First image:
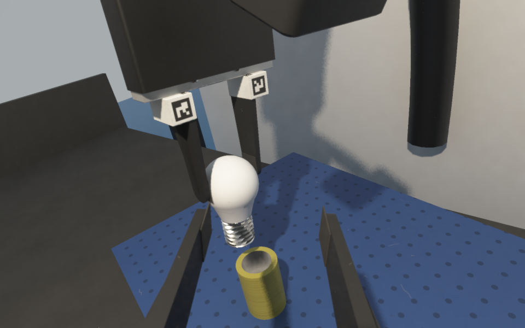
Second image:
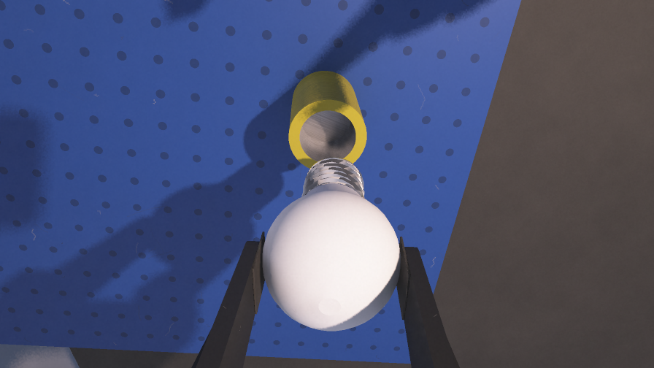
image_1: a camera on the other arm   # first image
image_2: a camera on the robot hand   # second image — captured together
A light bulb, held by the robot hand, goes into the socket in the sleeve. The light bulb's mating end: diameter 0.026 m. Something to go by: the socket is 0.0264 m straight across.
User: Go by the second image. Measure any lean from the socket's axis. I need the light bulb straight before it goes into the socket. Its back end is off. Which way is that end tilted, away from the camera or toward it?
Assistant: Toward the camera.
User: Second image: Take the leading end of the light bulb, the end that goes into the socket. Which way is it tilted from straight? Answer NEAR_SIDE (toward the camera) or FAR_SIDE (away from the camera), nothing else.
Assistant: FAR_SIDE
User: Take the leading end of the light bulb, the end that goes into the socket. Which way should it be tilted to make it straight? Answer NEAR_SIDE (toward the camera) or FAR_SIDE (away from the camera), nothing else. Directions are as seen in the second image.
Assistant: NEAR_SIDE
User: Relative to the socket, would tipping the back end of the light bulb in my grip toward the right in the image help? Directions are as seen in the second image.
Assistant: Yes
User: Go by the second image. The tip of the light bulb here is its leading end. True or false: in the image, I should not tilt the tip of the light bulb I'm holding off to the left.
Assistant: False
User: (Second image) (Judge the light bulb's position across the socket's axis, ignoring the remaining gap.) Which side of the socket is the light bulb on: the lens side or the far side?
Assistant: the far side
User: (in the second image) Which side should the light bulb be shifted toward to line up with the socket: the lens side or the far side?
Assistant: the lens side
